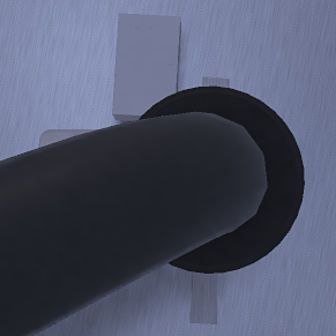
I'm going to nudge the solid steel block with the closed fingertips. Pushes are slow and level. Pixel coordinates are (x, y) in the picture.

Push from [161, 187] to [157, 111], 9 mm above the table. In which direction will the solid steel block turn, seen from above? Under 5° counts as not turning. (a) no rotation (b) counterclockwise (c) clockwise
a
